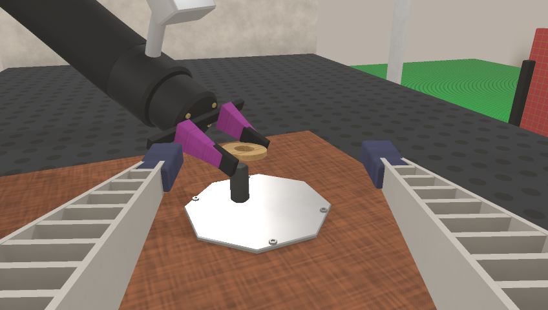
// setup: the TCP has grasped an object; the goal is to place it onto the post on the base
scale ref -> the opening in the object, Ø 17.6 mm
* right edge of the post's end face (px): [246, 165]
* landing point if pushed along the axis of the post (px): [244, 165]

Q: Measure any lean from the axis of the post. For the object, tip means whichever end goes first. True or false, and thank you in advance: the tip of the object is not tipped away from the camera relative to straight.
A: True

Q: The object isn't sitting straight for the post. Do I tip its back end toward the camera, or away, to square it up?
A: Toward
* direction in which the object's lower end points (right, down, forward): [-0.06, 0.95, 0.30]
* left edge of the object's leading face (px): [221, 153]
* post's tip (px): [238, 165]

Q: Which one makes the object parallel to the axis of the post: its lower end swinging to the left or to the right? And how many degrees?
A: 4° right

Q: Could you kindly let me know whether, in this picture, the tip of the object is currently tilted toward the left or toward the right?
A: The tip is tilted toward the left.
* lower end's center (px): [243, 154]
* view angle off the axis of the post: 66°

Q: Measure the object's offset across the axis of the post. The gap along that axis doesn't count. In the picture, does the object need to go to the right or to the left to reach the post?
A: It needs to go to the left.

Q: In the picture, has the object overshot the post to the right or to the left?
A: It has overshot to the right.
